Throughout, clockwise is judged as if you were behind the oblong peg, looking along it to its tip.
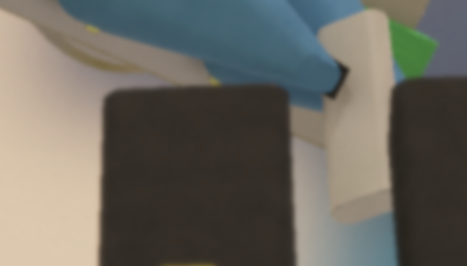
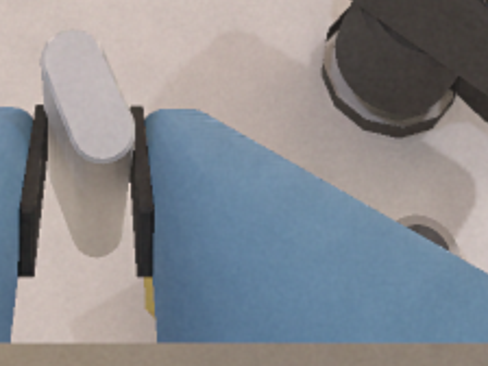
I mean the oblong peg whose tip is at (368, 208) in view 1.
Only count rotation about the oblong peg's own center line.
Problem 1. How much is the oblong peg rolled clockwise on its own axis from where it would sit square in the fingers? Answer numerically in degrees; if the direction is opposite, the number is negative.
-24
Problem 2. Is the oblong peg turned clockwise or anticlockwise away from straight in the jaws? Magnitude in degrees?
Anticlockwise, 24°
